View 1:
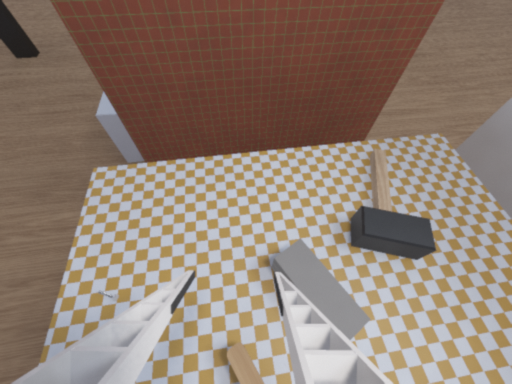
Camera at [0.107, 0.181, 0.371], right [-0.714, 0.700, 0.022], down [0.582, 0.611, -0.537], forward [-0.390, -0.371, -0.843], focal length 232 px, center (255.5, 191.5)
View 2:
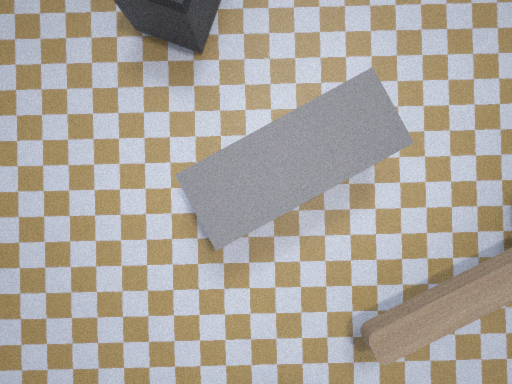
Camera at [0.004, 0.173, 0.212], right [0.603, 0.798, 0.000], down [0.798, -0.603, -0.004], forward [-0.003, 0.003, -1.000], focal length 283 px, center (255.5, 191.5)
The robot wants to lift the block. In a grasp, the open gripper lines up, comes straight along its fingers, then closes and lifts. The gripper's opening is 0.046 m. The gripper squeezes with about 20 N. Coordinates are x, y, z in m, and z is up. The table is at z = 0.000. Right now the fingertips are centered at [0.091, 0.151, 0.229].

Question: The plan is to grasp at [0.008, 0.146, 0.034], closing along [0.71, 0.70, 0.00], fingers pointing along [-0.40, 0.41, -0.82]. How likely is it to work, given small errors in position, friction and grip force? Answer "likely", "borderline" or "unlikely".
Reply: unlikely
